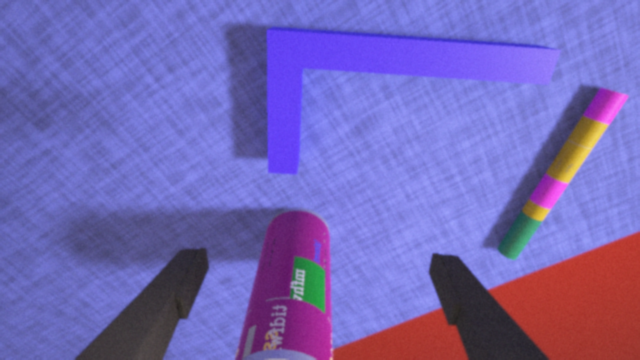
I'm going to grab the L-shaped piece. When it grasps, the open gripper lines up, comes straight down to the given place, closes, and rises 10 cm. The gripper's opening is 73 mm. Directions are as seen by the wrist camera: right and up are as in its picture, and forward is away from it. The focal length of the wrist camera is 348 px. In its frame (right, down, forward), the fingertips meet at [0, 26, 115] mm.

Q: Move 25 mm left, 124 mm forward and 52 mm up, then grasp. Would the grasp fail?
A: No.
